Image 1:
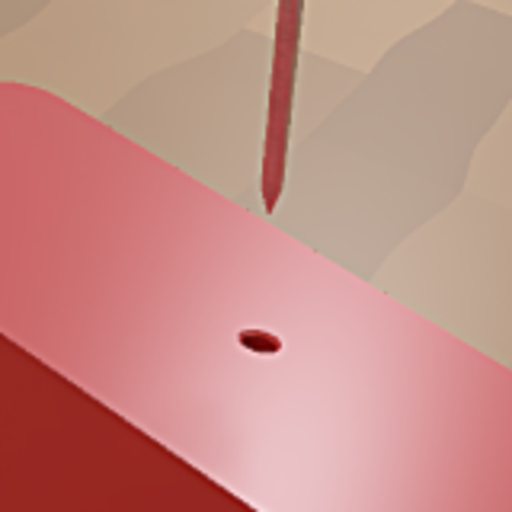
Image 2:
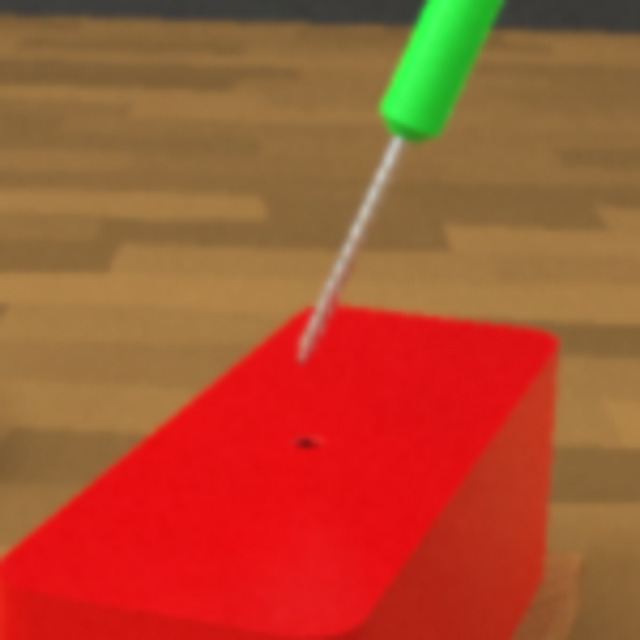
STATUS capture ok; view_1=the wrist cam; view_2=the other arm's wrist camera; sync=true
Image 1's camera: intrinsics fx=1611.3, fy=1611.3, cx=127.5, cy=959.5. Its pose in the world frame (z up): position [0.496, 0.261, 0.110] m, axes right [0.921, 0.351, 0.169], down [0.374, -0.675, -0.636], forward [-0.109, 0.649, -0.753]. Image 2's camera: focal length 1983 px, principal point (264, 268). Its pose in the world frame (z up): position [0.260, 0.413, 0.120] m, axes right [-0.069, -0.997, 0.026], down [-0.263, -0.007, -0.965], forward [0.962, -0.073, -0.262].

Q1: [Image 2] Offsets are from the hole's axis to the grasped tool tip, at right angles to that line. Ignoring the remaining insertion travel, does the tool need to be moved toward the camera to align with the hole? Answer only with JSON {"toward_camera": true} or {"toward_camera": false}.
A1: {"toward_camera": false}
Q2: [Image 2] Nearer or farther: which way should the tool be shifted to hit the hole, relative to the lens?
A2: Farther
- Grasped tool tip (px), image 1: (269, 213)
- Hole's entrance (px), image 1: (259, 341)
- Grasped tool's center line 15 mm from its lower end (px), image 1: (285, 53)
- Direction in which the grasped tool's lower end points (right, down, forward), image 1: [0.00, 0.35, 0.94]
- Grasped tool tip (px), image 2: (299, 365)
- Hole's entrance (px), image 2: (308, 442)
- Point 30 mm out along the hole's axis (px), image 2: (317, 185)
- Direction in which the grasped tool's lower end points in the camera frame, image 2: [-0.39, 0.89, 0.25]
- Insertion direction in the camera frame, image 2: [-0.03, 0.96, 0.26]
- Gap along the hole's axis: 9.8 mm
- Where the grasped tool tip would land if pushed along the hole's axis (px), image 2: (296, 448)
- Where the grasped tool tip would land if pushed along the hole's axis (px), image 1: (242, 325)
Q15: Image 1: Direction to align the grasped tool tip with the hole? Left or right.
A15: Right
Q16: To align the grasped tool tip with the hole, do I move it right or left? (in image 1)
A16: Right
